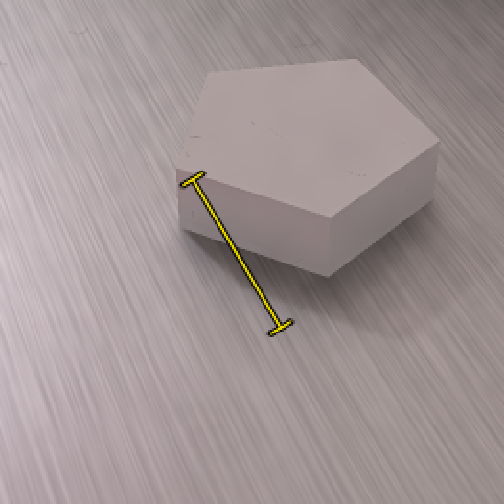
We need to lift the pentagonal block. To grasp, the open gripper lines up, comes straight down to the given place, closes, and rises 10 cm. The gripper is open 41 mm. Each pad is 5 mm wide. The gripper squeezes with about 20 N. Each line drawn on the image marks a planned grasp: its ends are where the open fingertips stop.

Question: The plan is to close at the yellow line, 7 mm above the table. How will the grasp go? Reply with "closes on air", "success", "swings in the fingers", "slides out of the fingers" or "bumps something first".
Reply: bumps something first
